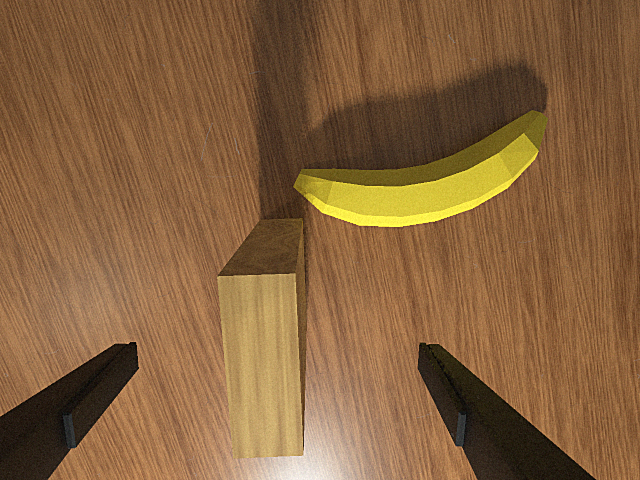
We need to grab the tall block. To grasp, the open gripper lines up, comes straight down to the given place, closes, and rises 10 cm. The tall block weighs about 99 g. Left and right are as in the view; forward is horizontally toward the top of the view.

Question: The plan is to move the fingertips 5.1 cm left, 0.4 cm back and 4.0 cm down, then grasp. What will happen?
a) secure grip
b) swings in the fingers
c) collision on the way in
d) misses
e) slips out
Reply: c
